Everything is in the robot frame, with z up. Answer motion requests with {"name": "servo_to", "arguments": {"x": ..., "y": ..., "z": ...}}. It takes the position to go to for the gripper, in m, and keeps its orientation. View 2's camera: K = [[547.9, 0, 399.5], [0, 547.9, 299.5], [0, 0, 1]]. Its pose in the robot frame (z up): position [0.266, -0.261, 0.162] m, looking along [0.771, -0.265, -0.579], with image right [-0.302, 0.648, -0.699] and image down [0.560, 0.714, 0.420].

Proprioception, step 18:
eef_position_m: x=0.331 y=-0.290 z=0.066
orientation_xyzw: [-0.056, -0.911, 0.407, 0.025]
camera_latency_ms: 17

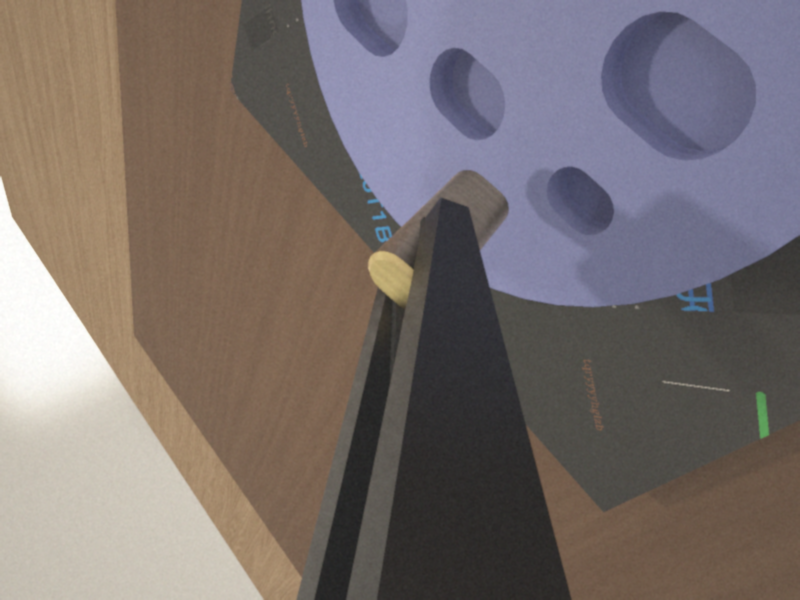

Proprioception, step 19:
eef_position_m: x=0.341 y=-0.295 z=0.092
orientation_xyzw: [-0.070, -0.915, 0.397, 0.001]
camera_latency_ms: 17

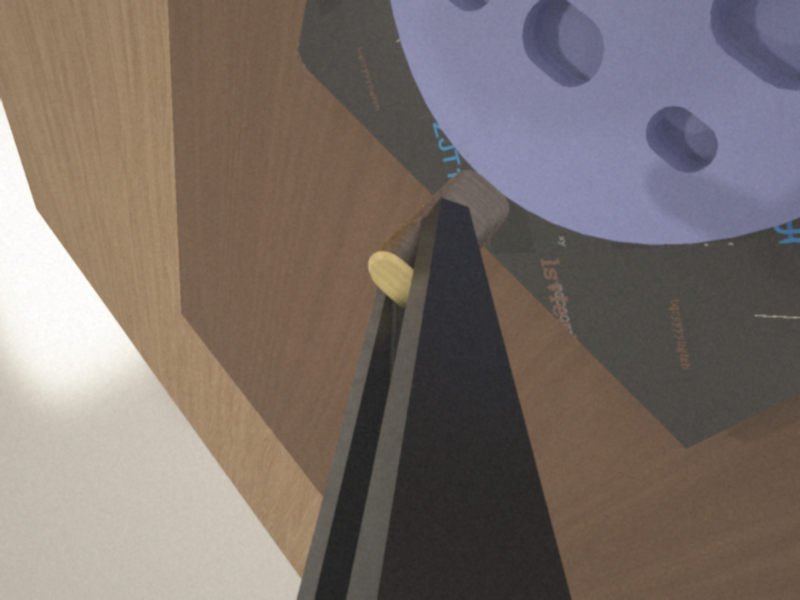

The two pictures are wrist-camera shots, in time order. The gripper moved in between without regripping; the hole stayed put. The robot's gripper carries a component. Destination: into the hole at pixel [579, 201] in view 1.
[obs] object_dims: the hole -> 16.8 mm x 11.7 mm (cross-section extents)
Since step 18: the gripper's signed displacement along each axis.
x=0.010 y=-0.005 z=0.026
